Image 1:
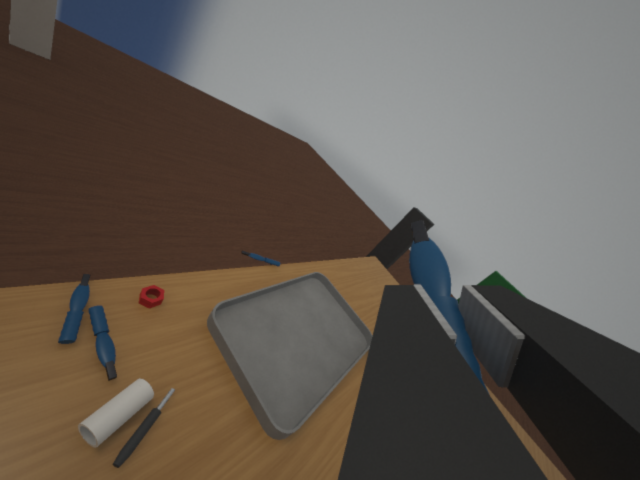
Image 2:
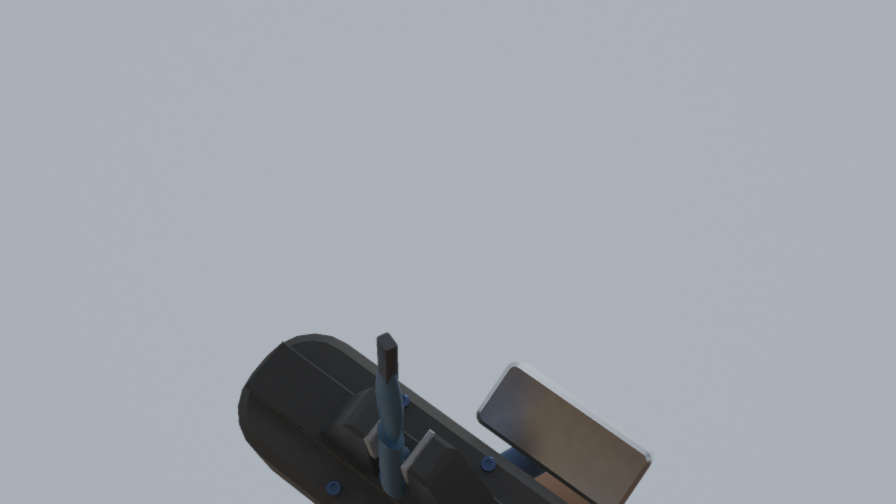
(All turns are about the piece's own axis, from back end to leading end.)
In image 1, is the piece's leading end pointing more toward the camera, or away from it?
away
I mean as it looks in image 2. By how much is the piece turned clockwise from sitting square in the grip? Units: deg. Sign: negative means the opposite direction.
23
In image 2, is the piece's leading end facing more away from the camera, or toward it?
toward
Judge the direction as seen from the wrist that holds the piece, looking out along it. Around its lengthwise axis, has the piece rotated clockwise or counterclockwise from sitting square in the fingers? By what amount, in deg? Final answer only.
counterclockwise, 23°
